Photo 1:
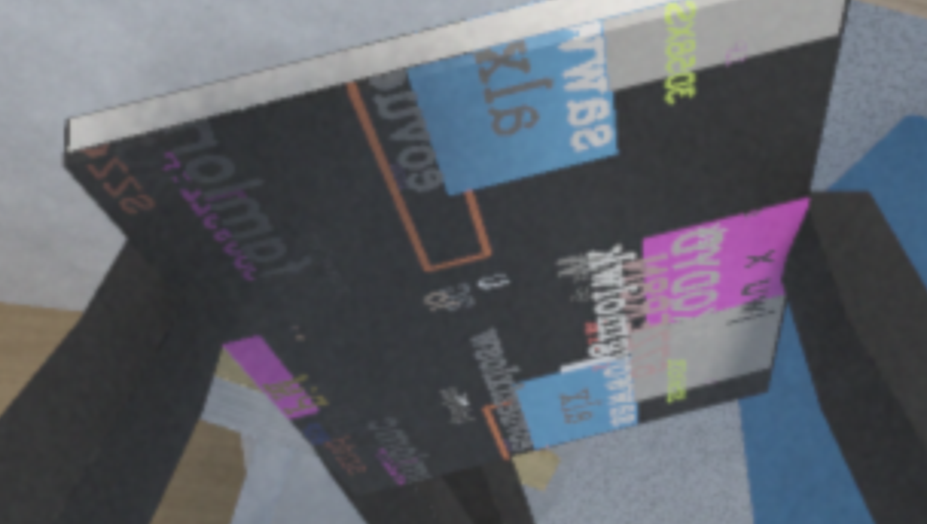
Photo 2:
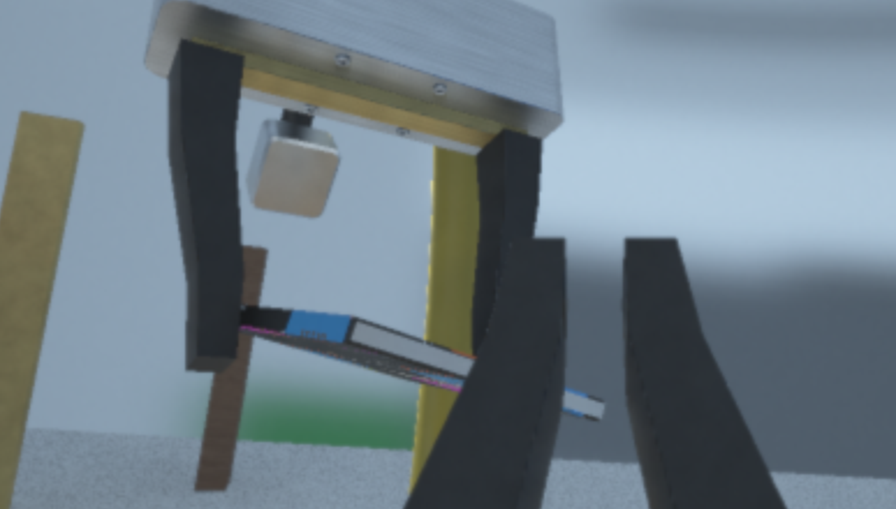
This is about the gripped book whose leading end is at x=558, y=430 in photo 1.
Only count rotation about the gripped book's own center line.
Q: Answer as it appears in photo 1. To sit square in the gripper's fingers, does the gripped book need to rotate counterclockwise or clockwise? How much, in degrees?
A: Clockwise, 12°
